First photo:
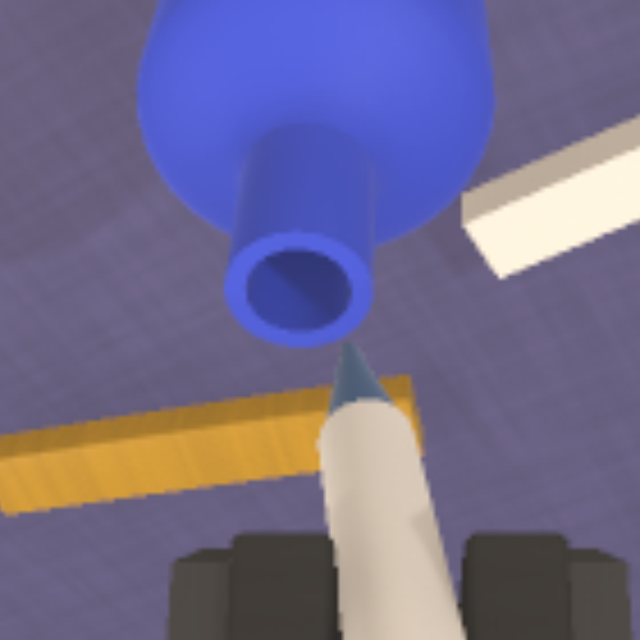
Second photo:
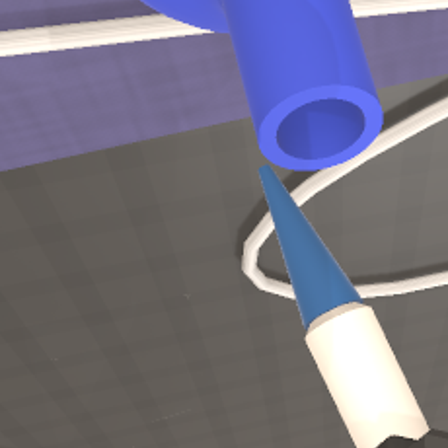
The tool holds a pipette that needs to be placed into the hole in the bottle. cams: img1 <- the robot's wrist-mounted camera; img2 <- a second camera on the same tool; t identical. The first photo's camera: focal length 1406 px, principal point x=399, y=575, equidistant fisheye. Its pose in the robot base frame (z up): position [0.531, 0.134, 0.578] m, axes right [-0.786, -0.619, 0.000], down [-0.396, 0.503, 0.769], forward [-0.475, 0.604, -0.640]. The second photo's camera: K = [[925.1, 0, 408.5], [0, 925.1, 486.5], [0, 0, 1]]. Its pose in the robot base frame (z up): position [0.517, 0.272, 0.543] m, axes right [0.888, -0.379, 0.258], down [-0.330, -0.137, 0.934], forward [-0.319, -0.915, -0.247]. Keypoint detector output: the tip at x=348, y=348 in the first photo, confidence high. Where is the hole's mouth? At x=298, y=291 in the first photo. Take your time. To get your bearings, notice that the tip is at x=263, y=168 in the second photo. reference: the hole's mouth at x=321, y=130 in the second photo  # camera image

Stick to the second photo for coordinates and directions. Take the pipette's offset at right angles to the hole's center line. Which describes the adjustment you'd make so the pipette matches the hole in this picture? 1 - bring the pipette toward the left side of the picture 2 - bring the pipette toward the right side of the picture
2
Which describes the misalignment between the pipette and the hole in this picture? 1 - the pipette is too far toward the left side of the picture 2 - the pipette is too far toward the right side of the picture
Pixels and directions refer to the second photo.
1
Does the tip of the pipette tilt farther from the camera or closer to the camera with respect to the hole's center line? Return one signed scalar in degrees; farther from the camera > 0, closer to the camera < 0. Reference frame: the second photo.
-14
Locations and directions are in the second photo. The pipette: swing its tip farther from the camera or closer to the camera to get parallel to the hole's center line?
farther
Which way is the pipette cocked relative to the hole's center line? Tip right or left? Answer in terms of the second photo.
left
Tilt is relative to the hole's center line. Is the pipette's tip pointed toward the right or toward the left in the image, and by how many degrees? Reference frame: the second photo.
Toward the left, 10°
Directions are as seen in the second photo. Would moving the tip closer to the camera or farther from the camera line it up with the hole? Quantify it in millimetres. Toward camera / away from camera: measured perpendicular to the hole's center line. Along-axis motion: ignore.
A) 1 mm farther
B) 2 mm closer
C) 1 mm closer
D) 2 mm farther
C
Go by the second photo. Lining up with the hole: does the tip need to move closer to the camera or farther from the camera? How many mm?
closer, 1 mm
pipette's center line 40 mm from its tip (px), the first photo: x=400, y=624
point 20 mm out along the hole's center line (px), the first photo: x=284, y=461
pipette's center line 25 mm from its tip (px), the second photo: x=374, y=399
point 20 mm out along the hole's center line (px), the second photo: x=372, y=313
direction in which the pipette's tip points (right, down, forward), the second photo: [-0.43, -0.90, 0.00]
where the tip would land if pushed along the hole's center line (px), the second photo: x=260, y=153
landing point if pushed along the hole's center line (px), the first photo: x=349, y=335
